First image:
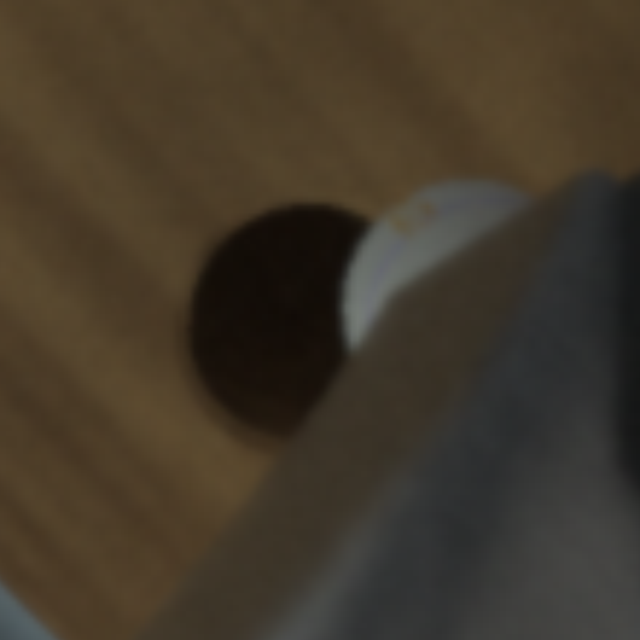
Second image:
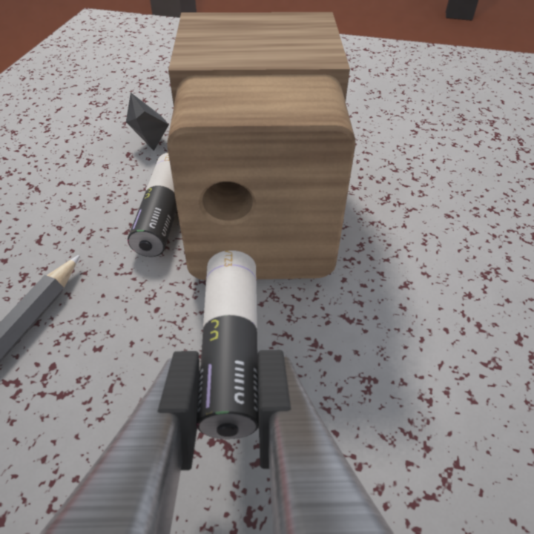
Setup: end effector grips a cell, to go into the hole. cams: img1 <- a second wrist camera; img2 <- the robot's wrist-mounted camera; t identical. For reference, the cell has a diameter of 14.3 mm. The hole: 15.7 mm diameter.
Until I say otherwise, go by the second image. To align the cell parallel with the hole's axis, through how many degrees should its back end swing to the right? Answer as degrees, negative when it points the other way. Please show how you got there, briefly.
Leading end at [231, 266]
50 mm back along its center line: [227, 427]
If it were straight, that would be at [227, 427]
The difference has a component of 0.0 px to the left
At about 4.4 px/mm, that's 0.0 / 4.4 = 0.0 mm
Its back end leans asin(0.0 / 50) = 0° that way
Answer: 0
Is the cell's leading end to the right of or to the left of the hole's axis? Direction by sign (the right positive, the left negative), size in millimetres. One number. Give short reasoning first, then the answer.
Leading end at [231, 266], hole at [227, 204]
Gap along the axis ≈ 19.5 mm
Pushed straight in, it lands at [232, 222]
Its miss has a component of 5.8 px to the right
Scale that way ≈ 3.16 px/mm
Offset = 5.8 / 3.16 = 1.8 mm
Answer: 1.8
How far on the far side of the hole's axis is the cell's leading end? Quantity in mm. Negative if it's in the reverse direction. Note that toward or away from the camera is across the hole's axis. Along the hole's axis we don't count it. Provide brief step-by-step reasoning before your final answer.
The second image: leading end at [231, 266], hole at [227, 204]
The first image: leading end at [463, 300], hole at [310, 326]
Let g be the gap along the axis, d the offset away from the second image's camera, and s the offset to the right in the second image
s ≈ 1.8 mm
In the second image it looks 18.3 mm out along the axis: 0.64 g + 0.77 d - 0.01 s = 18.3
In the first image it looks 7.6 mm across the axis (right is positive): 1.0 d + 0.06 s = 7.6
Solving: g = 19.6 mm, d = 7.5 mm
Answer: 7.5
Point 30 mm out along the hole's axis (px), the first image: [425, 455]
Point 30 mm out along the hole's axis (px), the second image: [224, 275]
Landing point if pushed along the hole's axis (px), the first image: [385, 232]
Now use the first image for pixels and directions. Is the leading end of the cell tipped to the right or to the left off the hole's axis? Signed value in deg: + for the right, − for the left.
0
